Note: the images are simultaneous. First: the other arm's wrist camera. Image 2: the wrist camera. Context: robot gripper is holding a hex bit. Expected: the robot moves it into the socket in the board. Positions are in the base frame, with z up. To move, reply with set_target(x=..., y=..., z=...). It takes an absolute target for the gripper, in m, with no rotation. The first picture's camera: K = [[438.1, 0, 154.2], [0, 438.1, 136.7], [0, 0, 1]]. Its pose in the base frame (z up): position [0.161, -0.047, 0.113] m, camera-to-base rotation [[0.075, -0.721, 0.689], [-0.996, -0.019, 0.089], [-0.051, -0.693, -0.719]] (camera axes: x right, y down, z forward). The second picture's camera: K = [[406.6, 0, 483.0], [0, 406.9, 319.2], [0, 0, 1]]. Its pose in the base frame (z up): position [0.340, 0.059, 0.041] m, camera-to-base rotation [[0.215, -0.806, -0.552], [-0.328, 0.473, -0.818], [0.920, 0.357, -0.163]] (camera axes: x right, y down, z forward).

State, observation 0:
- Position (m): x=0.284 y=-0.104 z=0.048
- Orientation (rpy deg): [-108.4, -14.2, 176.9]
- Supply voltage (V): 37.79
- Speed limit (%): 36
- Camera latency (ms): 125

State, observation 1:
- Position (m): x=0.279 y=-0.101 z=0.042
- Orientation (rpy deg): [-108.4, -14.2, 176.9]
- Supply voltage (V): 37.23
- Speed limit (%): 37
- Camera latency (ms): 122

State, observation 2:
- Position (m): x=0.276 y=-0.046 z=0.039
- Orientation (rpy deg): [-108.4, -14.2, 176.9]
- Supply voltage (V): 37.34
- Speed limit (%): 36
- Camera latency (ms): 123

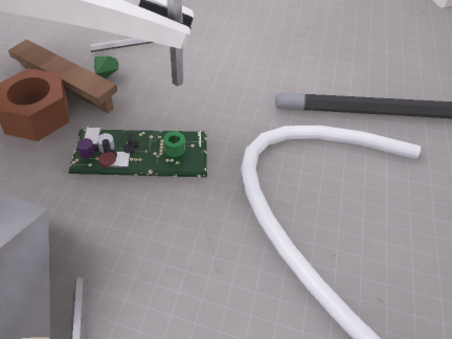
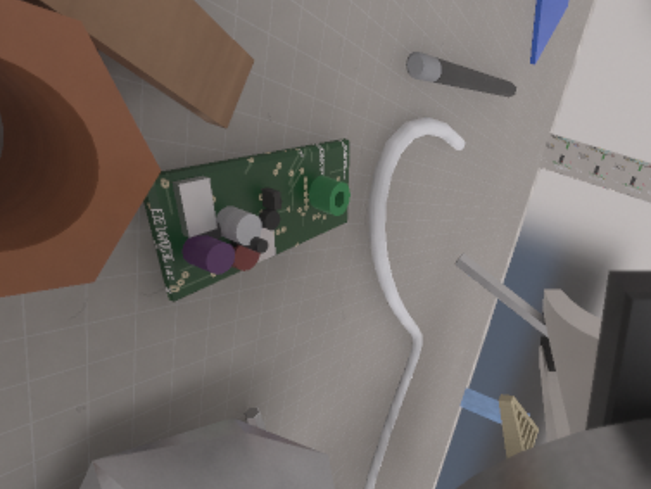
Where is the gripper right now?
x=0.276 y=-0.046 z=0.039
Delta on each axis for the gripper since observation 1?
x=-0.003 y=0.055 z=-0.003
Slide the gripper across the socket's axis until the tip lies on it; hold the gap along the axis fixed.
set_target(x=0.282, y=-0.044, z=0.039)
